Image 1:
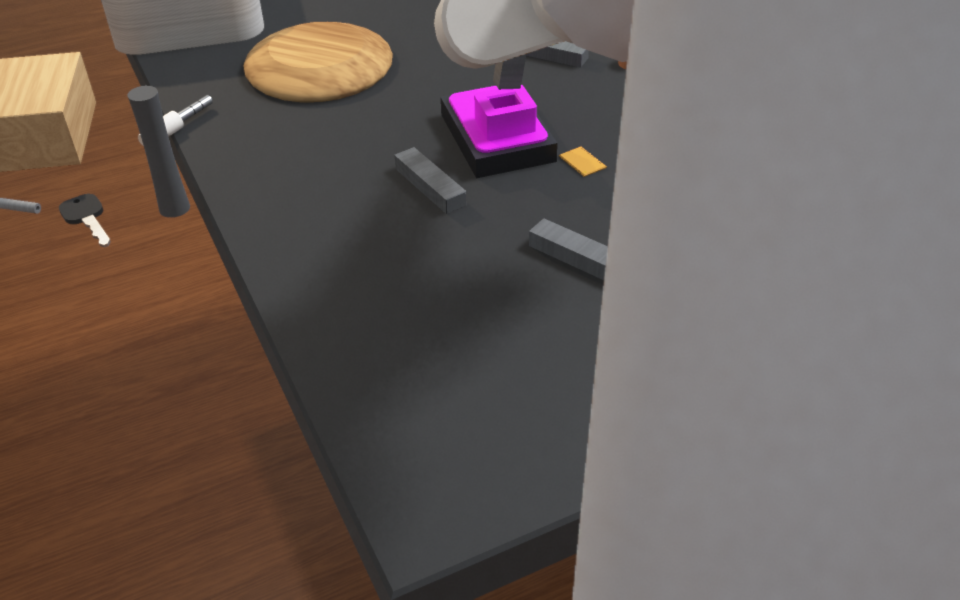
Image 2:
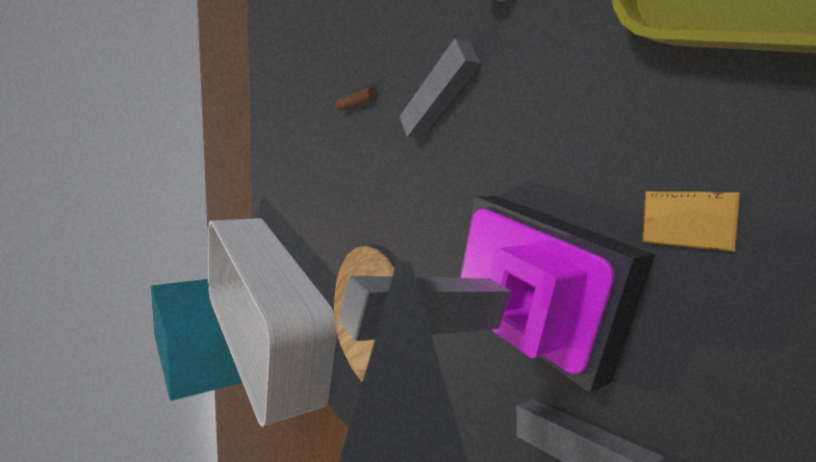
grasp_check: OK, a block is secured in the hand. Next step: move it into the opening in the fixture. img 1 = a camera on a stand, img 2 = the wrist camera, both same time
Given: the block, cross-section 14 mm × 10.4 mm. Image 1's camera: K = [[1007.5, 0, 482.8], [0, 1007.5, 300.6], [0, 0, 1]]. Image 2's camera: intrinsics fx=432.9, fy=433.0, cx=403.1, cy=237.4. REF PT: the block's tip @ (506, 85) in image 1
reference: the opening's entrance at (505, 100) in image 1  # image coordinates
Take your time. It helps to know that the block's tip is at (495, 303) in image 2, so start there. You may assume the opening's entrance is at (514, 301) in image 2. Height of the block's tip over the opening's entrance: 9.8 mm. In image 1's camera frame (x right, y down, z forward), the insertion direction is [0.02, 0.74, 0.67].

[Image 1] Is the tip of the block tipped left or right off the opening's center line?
left
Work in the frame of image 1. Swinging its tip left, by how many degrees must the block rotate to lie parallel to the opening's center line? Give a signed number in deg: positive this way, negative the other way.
-9
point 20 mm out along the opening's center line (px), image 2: (472, 310)
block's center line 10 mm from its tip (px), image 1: (509, 70)
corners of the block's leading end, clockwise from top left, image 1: (493, 81), (514, 81), (519, 89), (498, 89)
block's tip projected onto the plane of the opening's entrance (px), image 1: (506, 99)
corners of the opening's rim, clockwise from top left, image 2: (506, 273), (533, 288), (522, 330), (497, 313)
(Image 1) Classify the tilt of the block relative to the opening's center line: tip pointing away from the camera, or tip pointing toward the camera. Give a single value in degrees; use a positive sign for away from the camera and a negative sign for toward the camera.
-3
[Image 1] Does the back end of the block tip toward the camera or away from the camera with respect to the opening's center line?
away
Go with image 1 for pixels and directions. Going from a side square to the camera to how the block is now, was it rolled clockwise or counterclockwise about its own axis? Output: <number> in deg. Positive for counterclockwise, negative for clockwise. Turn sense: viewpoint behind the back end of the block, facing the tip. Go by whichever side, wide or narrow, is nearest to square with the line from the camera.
+24
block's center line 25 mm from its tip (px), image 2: (440, 305)
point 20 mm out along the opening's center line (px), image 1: (505, 70)
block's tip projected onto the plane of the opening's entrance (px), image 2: (514, 298)
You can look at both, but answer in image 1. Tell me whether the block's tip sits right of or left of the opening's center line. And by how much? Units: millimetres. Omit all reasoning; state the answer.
right, 0.9 mm
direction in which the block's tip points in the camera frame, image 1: [-0.13, 0.76, 0.64]
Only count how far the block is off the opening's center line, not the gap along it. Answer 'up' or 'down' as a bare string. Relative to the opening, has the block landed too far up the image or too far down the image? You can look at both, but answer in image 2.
up
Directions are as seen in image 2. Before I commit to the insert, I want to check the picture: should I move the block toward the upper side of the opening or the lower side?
Move it toward the lower side in the picture.
